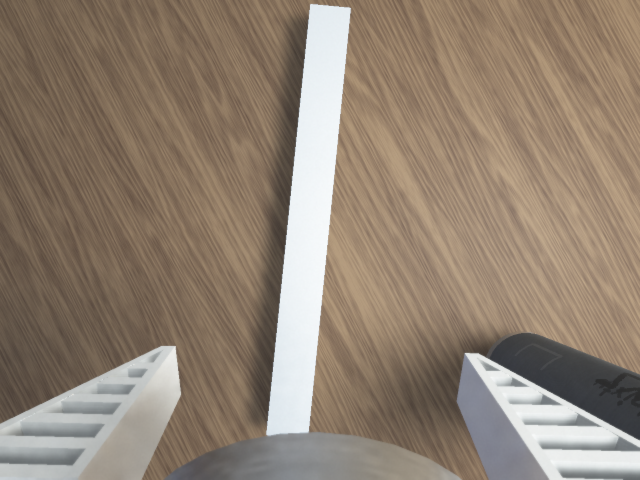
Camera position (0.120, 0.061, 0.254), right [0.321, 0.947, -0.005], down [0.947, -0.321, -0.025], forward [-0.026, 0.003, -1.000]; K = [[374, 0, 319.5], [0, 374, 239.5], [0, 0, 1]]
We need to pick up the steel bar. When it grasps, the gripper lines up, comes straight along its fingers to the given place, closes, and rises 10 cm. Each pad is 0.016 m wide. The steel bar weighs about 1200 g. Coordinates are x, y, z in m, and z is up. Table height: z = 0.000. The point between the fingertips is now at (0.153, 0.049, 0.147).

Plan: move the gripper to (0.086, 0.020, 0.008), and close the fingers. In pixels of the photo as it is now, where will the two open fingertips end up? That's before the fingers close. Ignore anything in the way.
(186, 220) and (307, 222)

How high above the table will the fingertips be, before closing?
0.008 m

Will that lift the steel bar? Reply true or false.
false
